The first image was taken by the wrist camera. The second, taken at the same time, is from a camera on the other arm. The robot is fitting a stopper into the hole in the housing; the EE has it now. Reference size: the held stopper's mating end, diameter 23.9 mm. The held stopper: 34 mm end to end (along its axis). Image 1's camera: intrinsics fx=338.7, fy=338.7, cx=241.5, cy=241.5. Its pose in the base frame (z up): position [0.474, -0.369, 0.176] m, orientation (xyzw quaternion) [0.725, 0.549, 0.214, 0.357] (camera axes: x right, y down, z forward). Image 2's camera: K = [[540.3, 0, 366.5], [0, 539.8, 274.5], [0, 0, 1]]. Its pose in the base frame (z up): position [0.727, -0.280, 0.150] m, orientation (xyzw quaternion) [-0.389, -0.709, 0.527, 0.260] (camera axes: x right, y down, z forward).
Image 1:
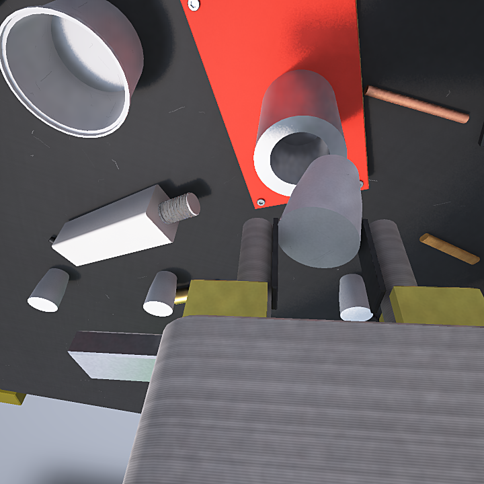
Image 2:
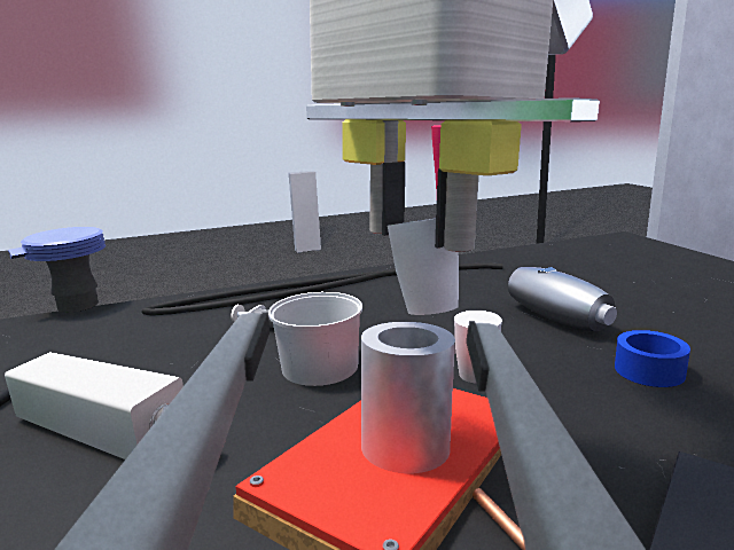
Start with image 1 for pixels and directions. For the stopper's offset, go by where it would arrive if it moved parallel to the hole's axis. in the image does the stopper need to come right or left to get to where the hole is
left
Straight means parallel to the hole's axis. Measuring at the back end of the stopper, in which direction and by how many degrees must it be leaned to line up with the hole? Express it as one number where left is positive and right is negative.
-12.2°
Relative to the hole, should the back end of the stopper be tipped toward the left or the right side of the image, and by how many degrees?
Toward the right side, 12.2 degrees
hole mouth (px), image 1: (299, 160)
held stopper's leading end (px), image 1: (331, 177)
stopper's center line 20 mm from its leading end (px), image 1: (323, 211)
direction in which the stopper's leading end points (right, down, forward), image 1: [0.31, -0.68, 0.66]
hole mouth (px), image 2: (407, 337)
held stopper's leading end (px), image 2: (433, 309)
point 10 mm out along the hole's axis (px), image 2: (408, 313)
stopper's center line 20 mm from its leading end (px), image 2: (425, 257)
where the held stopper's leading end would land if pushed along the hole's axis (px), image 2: (431, 344)
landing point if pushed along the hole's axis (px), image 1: (329, 157)
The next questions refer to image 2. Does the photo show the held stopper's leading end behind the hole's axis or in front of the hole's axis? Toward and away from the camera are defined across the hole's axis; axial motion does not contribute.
in front
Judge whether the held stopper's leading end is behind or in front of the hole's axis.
in front
